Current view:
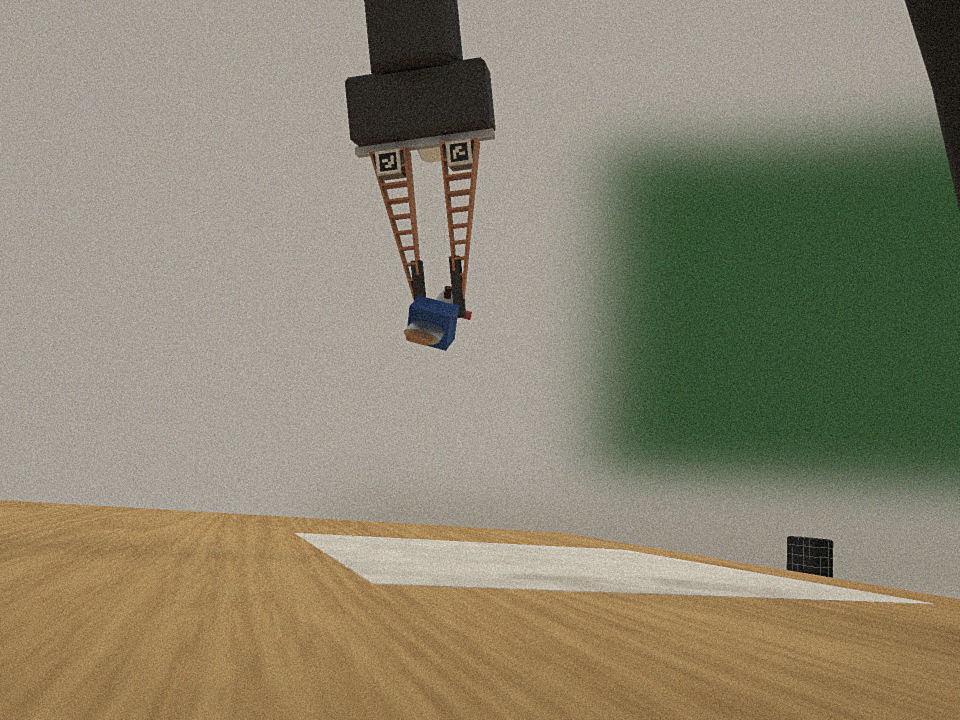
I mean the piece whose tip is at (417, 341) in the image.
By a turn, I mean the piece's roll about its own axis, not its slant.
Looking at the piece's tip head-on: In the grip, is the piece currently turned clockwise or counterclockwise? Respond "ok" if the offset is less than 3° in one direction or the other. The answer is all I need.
Clockwise
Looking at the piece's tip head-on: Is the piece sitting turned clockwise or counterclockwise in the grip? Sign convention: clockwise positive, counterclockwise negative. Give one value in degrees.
17
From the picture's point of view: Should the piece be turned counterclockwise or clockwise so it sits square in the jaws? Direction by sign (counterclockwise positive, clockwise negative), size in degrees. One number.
17
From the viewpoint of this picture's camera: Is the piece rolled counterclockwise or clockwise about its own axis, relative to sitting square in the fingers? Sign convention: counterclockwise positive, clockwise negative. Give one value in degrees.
-17
